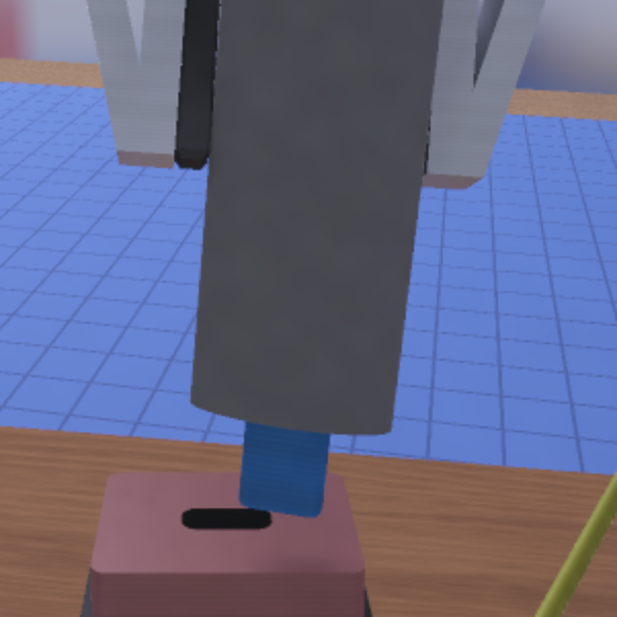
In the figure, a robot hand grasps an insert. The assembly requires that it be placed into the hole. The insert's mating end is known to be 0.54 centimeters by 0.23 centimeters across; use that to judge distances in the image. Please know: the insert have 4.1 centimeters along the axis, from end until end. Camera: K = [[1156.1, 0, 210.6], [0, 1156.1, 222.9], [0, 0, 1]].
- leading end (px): x=280, y=505
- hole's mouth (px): x=226, y=518
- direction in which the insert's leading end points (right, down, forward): [-0.08, 0.97, 0.23]
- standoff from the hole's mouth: 2.8 mm
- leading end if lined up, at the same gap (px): x=226, y=480
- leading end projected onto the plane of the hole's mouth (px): x=279, y=544
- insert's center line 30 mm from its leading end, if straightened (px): x=287, y=39
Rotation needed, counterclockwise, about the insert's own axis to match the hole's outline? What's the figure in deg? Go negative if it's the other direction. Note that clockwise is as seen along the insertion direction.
+11.2
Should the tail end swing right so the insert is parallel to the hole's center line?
no
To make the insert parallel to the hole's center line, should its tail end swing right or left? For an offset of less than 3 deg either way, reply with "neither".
left
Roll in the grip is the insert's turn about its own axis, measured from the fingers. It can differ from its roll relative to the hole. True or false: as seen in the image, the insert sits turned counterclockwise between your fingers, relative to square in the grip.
False
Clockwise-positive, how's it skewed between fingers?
+12.1°
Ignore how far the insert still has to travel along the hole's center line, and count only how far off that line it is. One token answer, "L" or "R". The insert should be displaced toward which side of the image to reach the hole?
L
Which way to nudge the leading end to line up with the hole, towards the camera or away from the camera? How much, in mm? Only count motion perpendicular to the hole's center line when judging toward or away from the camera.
away, 3.4 mm
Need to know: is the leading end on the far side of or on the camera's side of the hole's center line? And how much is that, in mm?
camera's side, 3.4 mm
